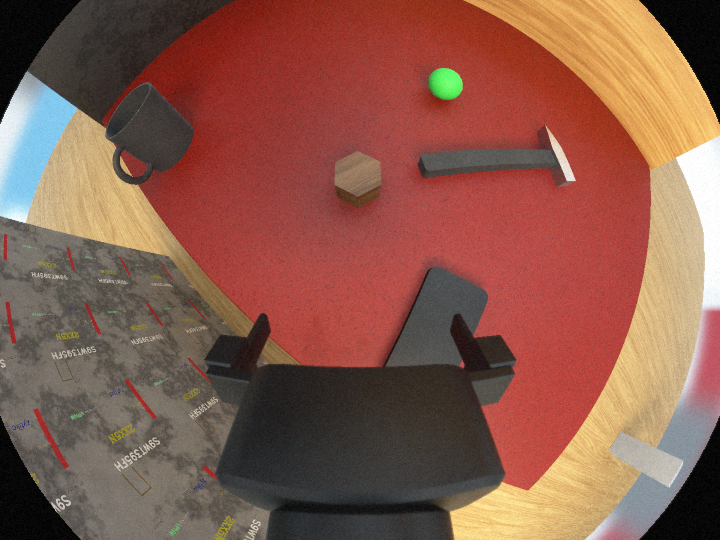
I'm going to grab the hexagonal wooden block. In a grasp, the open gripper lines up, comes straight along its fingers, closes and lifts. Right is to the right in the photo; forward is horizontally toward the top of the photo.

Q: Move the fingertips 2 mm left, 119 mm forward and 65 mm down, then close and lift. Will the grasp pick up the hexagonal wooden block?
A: Yes.

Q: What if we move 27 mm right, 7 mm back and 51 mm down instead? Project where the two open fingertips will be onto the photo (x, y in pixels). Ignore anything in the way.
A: (326, 324) and (458, 321)

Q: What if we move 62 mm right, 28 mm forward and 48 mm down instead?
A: (371, 280) and (495, 279)

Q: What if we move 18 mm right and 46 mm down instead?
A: (313, 315) and (450, 314)

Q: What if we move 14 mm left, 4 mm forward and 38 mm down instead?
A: (270, 310) and (414, 312)
